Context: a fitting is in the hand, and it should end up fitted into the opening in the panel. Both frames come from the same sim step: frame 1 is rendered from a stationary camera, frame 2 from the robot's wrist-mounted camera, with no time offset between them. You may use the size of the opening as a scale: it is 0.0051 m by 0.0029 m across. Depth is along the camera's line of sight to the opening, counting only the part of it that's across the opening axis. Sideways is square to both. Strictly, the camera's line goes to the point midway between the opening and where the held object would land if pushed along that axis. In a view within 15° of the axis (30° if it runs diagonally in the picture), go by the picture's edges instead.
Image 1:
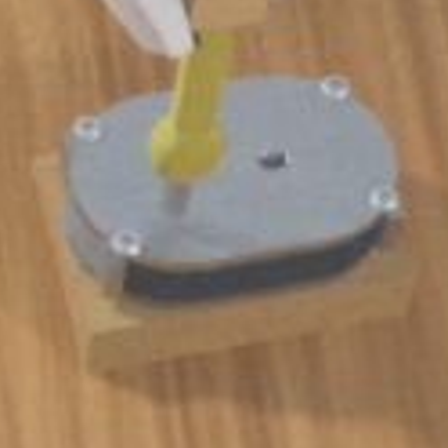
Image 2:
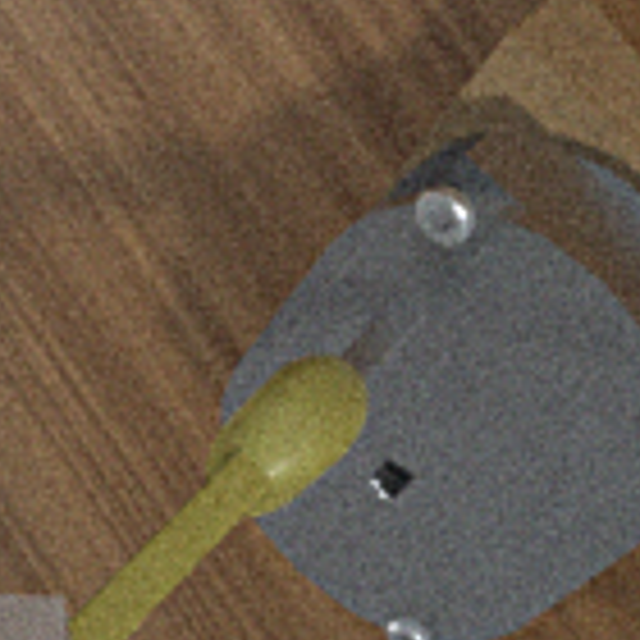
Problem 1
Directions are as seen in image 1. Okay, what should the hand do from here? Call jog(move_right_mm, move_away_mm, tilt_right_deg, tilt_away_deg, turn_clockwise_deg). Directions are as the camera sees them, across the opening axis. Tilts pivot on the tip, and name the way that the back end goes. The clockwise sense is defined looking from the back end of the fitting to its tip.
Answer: jog(13.5, 16.6, 0, 0, -3)
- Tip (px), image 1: [174, 214]
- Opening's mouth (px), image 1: [273, 161]
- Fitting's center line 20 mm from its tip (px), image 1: [189, 135]
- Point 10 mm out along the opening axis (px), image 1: [282, 122]
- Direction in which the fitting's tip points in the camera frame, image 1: [-0.01, 0.60, 0.80]
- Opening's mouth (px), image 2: [390, 478]
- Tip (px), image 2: [410, 310]
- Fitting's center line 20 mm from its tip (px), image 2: [264, 457]
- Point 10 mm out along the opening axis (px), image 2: [328, 547]
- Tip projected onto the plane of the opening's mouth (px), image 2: [424, 295]
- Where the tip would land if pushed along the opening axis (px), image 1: [172, 222]
